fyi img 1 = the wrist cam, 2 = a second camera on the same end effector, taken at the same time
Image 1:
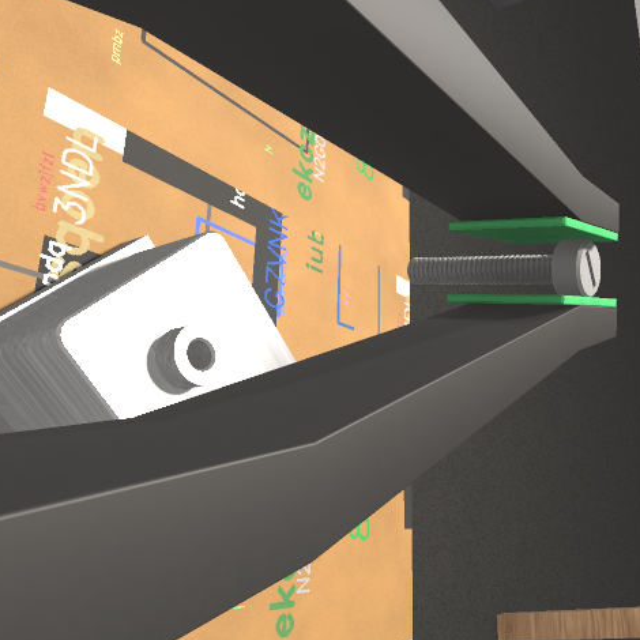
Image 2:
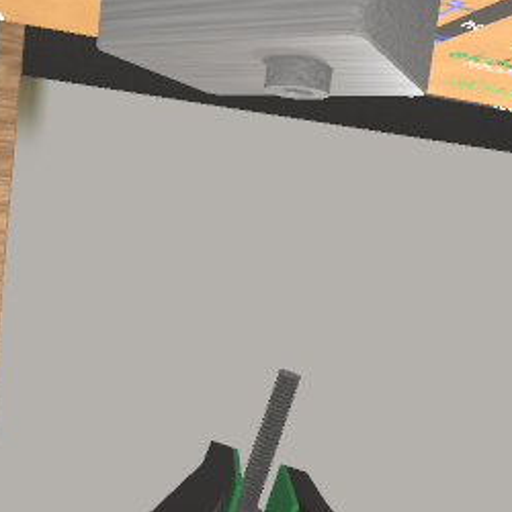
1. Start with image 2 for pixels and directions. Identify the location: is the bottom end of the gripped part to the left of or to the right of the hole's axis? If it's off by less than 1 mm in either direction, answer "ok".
right

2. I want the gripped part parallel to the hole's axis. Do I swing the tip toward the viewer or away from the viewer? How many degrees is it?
toward, 7°

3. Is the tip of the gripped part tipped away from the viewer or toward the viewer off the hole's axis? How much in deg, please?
away, 7°

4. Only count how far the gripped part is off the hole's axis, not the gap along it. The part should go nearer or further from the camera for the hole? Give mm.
Further, 5 mm.

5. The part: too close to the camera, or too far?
Too close

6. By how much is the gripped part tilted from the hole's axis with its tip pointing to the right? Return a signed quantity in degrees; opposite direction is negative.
11

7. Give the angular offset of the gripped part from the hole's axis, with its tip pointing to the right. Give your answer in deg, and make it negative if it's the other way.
11
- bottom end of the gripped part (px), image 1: (414, 271)
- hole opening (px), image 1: (201, 354)
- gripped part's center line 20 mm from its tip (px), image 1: (494, 270)
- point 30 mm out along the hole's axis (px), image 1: (293, 333)
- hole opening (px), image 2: (296, 92)
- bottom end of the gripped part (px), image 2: (290, 373)
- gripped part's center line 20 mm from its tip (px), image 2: (264, 449)
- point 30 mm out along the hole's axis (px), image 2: (280, 213)
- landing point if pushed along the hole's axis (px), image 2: (327, 91)
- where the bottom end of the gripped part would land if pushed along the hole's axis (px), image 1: (179, 328)
